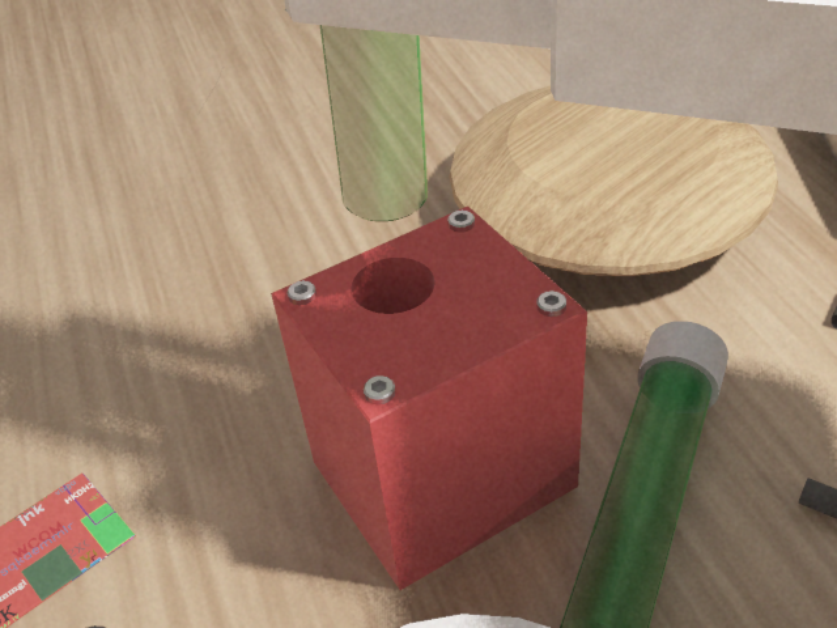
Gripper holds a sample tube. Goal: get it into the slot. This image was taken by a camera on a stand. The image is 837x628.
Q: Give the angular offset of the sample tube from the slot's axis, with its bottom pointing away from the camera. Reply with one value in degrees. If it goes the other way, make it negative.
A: -1

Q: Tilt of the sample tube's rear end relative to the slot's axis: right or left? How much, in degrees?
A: 2 deg right

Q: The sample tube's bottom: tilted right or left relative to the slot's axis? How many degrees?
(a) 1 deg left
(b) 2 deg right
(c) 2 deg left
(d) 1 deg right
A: c

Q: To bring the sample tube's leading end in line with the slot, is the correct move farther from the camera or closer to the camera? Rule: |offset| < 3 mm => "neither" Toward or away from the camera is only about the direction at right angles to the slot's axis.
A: neither
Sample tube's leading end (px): (385, 198)
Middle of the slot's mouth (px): (392, 284)
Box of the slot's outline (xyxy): [351, 257, 434, 313]
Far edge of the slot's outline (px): (389, 258)
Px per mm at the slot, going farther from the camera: 2.9
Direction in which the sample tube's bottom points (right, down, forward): [0.05, 0.74, 0.67]
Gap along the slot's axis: 23.5 mm
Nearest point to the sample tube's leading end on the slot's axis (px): (381, 201)
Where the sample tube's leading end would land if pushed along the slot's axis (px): (396, 281)
